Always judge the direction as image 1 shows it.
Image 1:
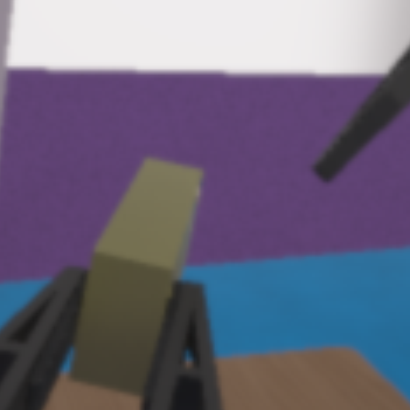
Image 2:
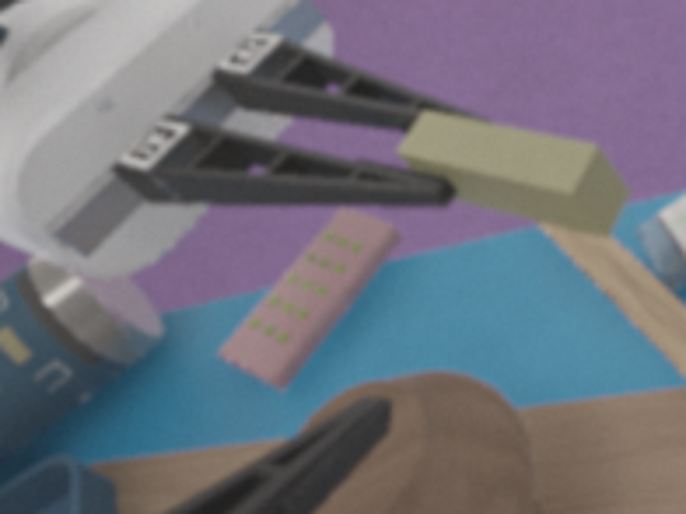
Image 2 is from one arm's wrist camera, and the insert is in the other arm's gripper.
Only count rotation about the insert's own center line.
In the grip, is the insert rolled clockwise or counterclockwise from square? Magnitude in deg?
Clockwise, 6°
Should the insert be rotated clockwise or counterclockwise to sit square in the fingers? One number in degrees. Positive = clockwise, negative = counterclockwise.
-6
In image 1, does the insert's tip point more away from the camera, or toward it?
Away
